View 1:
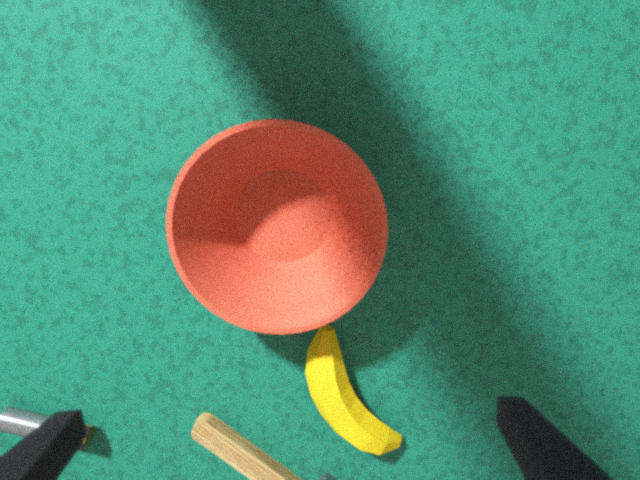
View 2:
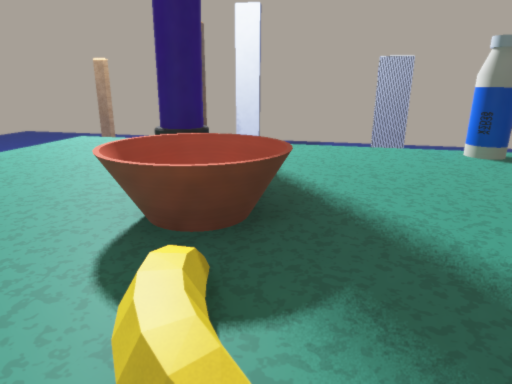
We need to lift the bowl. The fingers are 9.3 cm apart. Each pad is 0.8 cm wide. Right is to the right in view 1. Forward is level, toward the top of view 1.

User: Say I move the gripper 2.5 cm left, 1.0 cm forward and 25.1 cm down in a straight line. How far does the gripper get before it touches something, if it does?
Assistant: About 18.6 cm
